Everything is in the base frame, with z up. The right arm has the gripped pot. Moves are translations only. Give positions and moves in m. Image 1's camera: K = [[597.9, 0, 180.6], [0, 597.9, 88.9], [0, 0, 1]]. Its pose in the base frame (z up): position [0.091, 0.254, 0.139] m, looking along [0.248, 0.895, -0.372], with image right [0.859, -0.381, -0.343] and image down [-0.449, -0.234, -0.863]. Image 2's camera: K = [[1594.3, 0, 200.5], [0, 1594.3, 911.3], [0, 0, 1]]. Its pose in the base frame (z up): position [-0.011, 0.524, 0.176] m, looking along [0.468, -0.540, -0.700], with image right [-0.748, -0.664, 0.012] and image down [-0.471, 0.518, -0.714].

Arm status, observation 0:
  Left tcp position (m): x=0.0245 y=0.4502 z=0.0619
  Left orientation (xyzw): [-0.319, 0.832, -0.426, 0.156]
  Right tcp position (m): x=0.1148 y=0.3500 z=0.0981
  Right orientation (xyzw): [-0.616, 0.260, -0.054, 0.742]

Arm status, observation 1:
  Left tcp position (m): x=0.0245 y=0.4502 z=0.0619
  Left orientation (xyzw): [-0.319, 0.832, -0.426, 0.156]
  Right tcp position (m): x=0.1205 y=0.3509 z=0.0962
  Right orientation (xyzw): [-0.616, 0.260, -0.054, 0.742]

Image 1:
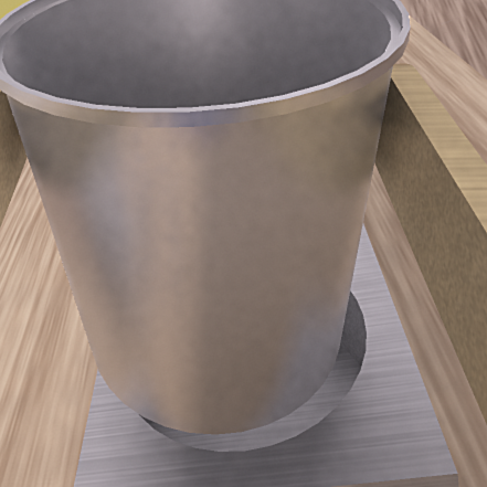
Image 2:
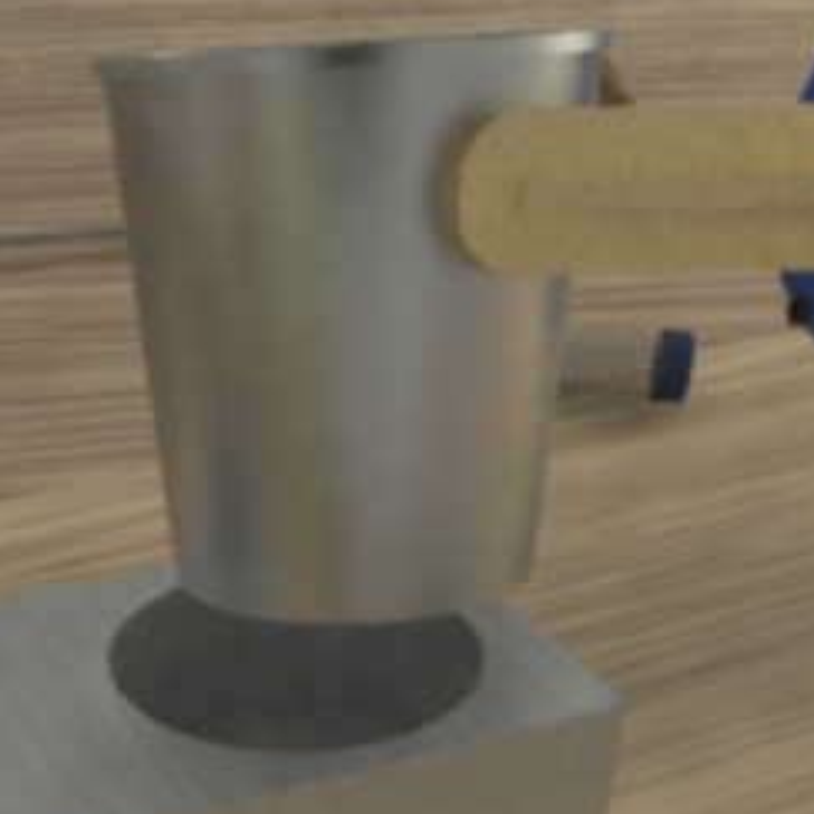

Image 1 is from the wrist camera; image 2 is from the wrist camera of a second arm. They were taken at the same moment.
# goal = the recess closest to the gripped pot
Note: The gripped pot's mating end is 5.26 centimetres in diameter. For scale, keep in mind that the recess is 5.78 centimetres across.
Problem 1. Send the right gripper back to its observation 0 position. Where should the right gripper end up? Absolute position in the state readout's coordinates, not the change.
x=0.1148 y=0.3500 z=0.0981
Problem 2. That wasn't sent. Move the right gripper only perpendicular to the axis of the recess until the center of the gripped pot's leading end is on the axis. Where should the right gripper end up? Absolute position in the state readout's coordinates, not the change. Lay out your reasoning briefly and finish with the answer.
Now at x=0.1205 y=0.3509 z=0.0962
Move by x=0.0063 y=0.0058 z=-0.0003
x: 0.1205 + 0.0063 = 0.1268
y: 0.3509 + 0.0058 = 0.3567
z: 0.0962 - 0.0003 = 0.0959
=> x=0.1268 y=0.3567 z=0.0959
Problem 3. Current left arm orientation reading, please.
[-0.319, 0.832, -0.426, 0.156]
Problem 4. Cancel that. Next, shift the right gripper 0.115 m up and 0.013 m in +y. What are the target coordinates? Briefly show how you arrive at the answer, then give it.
Now at x=0.1205 y=0.3509 z=0.0962
Move by x=0.0000 y=0.0130 z=0.1150
x: 0.1205 + 0.0000 = 0.1205
y: 0.3509 + 0.0130 = 0.3639
z: 0.0962 + 0.1150 = 0.2112
=> x=0.1205 y=0.3639 z=0.2112
